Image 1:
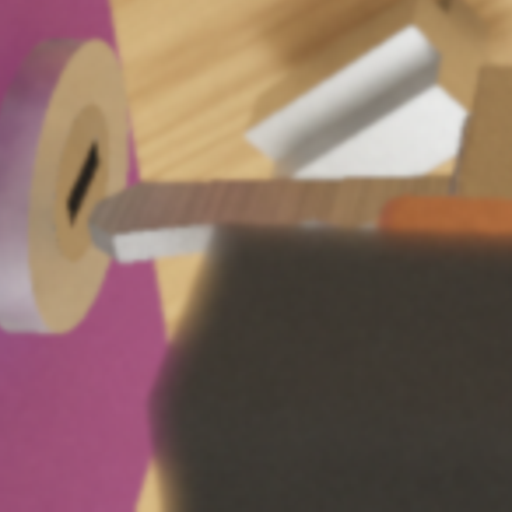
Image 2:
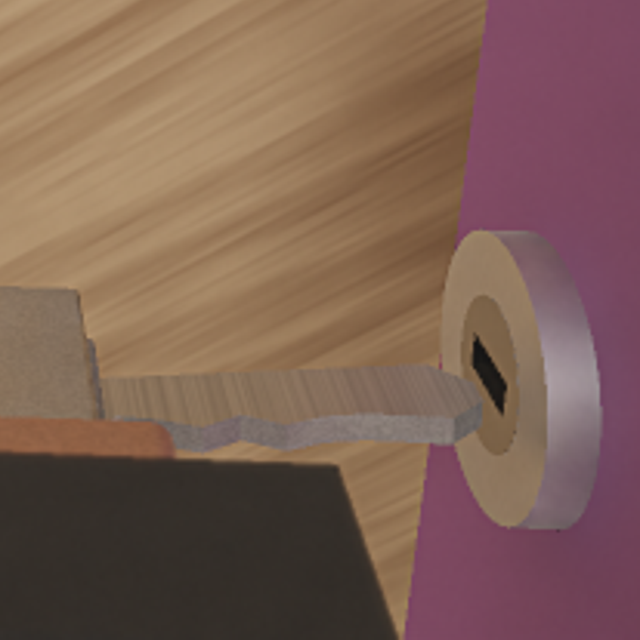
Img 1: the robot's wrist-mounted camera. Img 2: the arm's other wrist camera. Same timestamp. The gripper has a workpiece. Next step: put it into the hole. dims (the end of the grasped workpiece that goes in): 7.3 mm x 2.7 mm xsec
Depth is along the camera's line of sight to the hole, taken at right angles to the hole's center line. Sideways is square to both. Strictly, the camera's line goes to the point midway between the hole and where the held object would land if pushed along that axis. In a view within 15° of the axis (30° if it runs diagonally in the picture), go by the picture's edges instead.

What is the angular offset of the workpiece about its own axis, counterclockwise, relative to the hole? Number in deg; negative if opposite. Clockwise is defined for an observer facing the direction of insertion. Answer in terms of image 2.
-5

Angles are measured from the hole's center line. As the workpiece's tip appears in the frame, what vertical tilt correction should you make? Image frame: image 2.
Tip tilted down

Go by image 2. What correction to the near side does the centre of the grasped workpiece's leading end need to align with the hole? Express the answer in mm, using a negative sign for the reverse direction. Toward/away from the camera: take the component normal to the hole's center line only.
-3.9

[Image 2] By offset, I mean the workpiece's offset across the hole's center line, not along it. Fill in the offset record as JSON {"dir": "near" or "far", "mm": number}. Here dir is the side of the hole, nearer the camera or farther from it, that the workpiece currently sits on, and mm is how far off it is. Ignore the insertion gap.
{"dir": "near", "mm": 3.9}

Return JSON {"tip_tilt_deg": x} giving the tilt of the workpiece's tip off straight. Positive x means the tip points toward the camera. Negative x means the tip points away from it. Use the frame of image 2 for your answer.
{"tip_tilt_deg": 2}
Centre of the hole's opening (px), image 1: (83, 181)
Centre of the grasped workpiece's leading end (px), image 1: (94, 224)
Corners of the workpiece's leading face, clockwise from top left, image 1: (96, 202), (102, 228), (93, 246), (86, 220)
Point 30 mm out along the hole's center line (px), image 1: (419, 190)
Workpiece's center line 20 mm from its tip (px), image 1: (322, 219)
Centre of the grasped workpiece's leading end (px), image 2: (477, 404)
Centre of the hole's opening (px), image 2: (489, 373)
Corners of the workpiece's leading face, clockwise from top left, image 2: (473, 382), (483, 400), (481, 427), (471, 408)
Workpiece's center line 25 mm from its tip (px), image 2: (174, 417)
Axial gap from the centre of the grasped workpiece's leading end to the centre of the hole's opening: 2.6 mm
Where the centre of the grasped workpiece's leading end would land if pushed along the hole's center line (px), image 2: (509, 406)
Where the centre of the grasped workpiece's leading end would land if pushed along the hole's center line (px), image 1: (64, 223)
